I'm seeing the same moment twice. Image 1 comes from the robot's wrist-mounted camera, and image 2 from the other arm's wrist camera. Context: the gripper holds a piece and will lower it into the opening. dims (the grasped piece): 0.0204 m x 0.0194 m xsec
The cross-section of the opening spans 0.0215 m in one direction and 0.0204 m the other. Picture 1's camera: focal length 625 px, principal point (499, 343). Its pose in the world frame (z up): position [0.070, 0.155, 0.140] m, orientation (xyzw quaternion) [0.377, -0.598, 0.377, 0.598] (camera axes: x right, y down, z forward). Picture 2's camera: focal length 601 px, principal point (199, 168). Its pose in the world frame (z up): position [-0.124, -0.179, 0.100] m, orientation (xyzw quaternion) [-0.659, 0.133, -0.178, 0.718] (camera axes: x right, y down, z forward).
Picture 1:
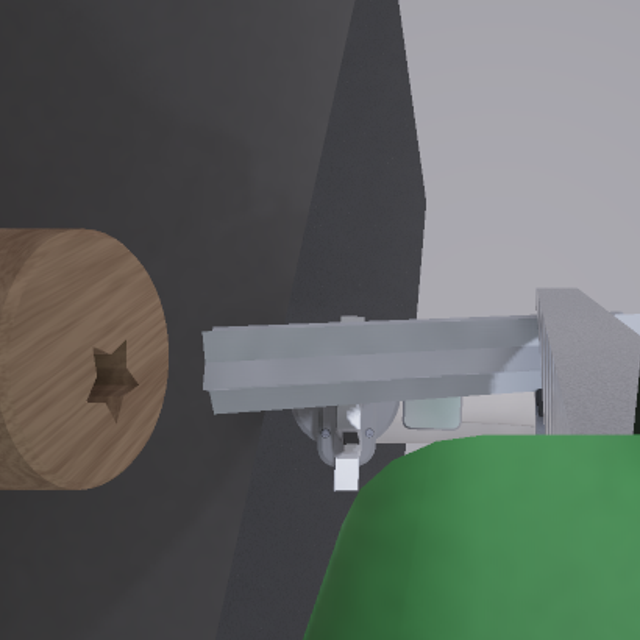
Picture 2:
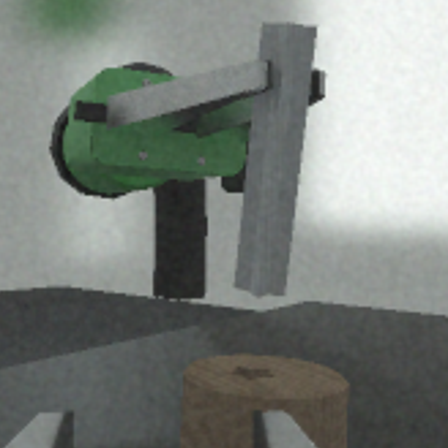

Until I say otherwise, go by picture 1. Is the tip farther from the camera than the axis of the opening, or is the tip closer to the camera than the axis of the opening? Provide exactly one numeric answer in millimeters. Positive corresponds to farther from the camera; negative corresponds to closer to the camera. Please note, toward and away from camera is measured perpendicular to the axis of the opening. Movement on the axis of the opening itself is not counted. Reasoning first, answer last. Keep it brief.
Picture 1: tip at (210, 367), opening at (113, 379)
Picture 2: tip at (260, 289), opening at (251, 373)
Let g be the gap along the axis, d the offset away from picture 1's camera, and s the offset downward in picture 1
s ≈ -2.8 mm
In picture 1 it looks 18.7 mm out along the axis: 0.85 g + 0.53 d = 18.7
In picture 2 it looks 32.1 mm out along the axis: 0.97 g - 0.23 d - 0.01 s = 32.1
Solving: g = 30.0 mm, d = -12.9 mm
So: -12.9

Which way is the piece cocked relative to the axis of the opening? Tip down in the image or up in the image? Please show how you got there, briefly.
Tip at (210, 367)
50 mm back along its center line: (431, 355)
If it were straight, that would be at (432, 367)
The difference has a component of 12.9 px up in the image
At about 4.25 px/mm, that's 12.9 / 4.25 = 3.0 mm
Its tail end leans asin(3.0 / 50) = 3° that way, so its tip points down in the image
So: down

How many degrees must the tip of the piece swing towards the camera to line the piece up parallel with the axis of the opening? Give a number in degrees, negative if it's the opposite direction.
-14
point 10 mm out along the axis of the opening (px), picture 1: (153, 379)
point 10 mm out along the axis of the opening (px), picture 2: (252, 345)
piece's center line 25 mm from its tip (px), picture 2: (267, 229)
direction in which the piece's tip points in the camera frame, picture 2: [-0.09, 0.98, 0.16]
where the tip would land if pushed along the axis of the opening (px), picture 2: (257, 365)
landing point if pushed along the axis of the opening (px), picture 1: (78, 367)

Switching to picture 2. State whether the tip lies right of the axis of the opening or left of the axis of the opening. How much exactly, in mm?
2.1 mm right

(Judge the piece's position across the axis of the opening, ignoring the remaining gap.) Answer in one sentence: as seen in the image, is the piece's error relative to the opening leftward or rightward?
Its error is rightward.
